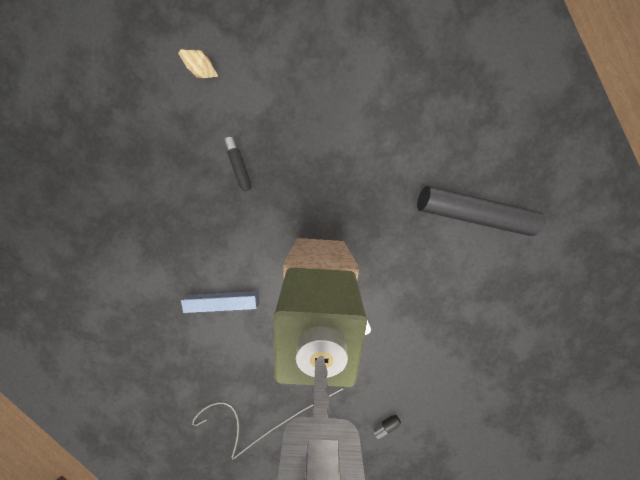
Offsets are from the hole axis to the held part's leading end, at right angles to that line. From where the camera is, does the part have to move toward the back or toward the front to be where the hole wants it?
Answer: back

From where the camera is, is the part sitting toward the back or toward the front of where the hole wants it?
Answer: front

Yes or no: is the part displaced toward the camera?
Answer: Yes
